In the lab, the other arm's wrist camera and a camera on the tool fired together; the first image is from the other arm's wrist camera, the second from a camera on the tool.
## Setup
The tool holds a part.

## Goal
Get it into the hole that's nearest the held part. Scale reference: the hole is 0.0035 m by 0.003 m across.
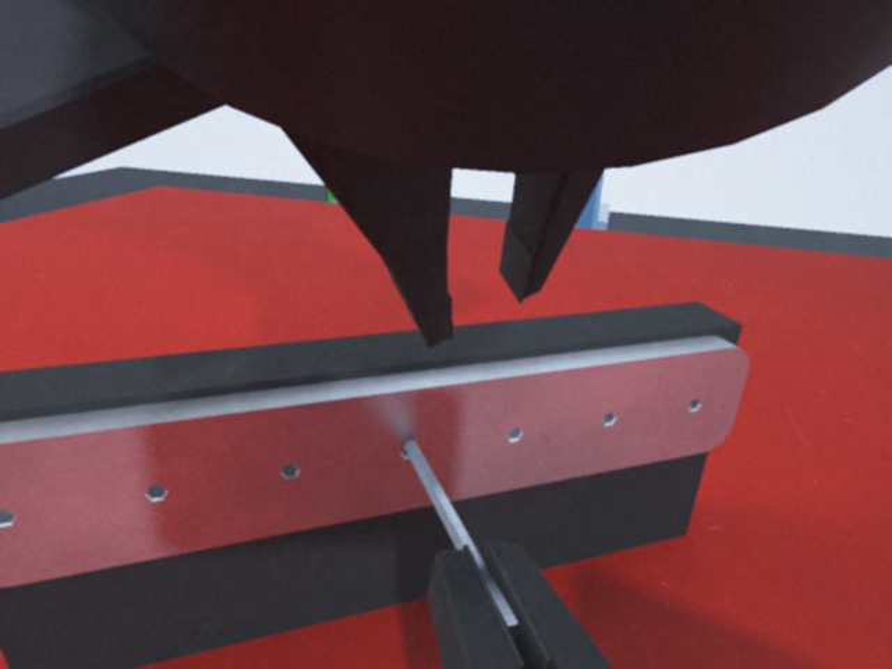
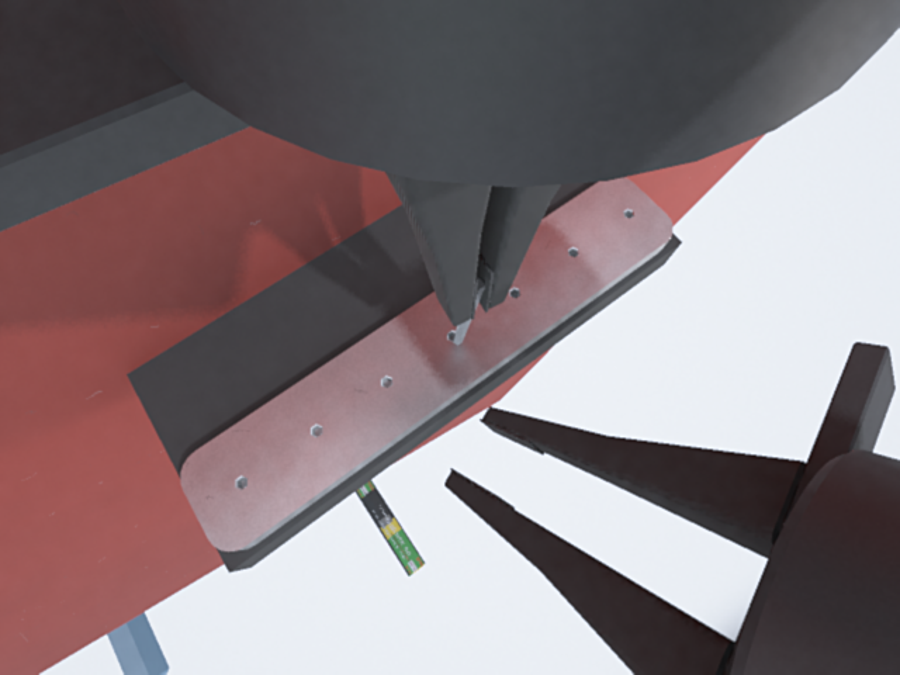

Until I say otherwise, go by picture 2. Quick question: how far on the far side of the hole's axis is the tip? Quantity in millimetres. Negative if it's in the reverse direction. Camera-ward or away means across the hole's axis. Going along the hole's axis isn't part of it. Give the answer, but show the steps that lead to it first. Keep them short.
Picture 2: tip at (457, 340), hole at (452, 336)
Picture 1: tip at (410, 446), hole at (409, 451)
Let g be the gap along the axis, d the offset away from picture 2's camera, and s the offset to the right in picture 2
s ≈ 1.6 mm
In picture 2 it looks -1.4 mm out along the axis: 0.34 g + 0.94 d - 0.01 s = -1.4
In picture 1 it looks -1.0 mm out along the axis: 0.63 g + 0.44 d - 0.64 s = -1.0
Solving: g = 1.4 mm, d = -2.0 mm
So: -2.0
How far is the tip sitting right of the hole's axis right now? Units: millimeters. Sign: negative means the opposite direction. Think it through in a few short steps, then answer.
Tip at (457, 340), hole at (452, 336)
Gap along the axis ≈ 1.4 mm
Pushed straight in, it lands at (457, 341)
Its miss has a component of 4.7 px right
Scale that way ≈ 2.99 px/mm
Offset = 4.7 / 2.99 = 1.6 mm
So: 1.6
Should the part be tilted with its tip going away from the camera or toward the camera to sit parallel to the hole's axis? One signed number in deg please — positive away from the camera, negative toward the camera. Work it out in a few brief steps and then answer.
If it were straight, the part would be seen about 19° from end-on
It's seen about 14° from end-on
Its back end leans 19 - 14 = 5° toward the camera, so its tip points away from the camera
So: -5
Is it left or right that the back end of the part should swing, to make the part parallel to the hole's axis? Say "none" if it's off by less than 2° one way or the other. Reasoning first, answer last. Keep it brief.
Tip at (457, 340)
50 mm back along its center line: (475, 291)
If it were straight, that would be at (458, 271)
The difference has a component of 17.1 px right
At about 4.2 px/mm, that's 17.1 / 4.2 = 4.1 mm
Its back end leans asin(4.1 / 50) = 5° that way, so its tip points left
So: Left
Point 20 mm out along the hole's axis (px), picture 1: (434, 509)
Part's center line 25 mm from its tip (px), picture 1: (443, 507)
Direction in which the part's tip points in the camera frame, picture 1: [-0.30, -0.28, 0.91]
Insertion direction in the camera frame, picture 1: [-0.31, -0.41, 0.86]
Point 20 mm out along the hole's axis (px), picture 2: (452, 313)
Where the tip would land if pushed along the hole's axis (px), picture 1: (409, 442)
